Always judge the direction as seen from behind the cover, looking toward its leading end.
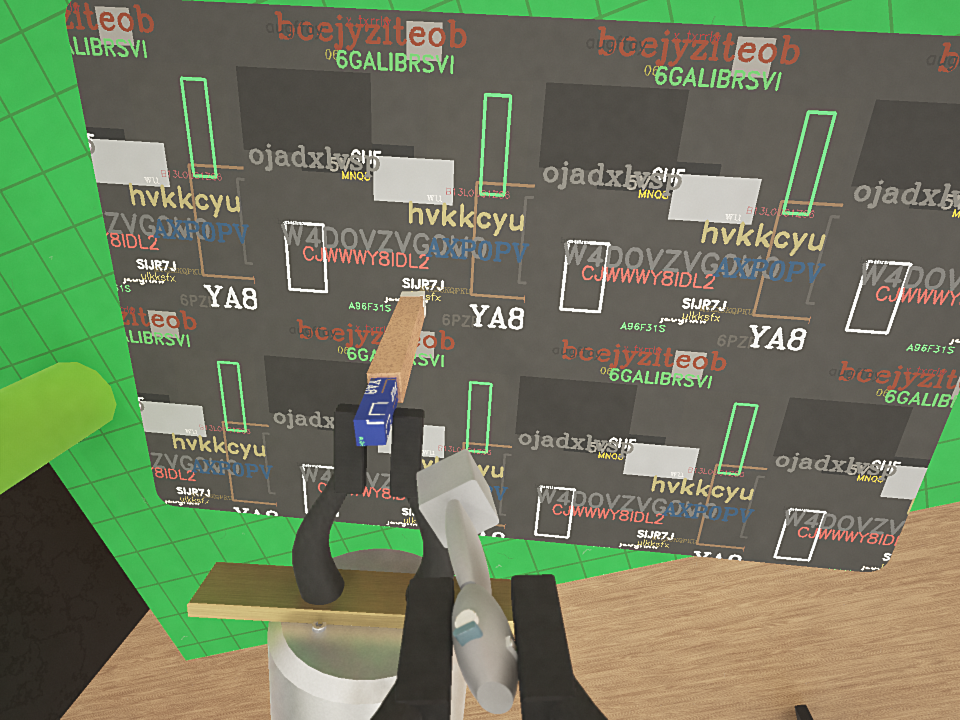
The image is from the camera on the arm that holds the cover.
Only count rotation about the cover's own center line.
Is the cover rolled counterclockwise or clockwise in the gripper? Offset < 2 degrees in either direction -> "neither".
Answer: counterclockwise
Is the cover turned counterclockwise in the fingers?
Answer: yes
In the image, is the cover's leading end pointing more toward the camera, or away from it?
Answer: away
